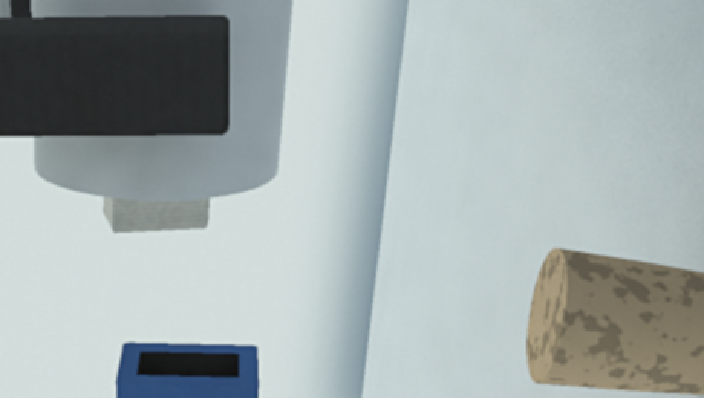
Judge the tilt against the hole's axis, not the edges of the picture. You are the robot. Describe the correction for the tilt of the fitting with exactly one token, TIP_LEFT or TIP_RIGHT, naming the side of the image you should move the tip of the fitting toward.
TIP_RIGHT

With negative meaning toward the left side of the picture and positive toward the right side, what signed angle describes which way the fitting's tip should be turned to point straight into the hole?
+2°

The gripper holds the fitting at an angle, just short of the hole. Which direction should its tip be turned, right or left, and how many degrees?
Right, 2 degrees

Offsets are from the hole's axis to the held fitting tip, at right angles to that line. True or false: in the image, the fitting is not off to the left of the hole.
False

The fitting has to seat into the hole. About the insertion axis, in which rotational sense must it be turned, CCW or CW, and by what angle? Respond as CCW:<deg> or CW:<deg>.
CW:17

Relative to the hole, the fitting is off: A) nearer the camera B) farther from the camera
B

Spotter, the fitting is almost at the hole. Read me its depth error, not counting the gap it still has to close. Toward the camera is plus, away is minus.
-2.2 mm

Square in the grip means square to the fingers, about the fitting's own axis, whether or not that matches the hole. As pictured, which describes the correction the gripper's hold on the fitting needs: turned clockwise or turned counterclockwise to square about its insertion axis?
It needs to be turned clockwise.

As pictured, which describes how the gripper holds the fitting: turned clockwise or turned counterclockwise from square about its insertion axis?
It's held turned counterclockwise from square.

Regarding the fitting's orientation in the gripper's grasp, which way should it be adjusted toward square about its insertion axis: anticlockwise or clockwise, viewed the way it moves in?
Clockwise
